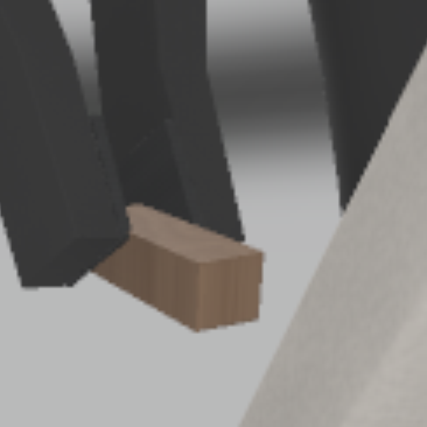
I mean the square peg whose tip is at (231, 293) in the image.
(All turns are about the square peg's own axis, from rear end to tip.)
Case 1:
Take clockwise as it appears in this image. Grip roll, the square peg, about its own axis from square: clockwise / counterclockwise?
counterclockwise

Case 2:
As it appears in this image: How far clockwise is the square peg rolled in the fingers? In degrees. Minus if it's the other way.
-12

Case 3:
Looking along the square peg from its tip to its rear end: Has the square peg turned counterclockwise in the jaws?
yes
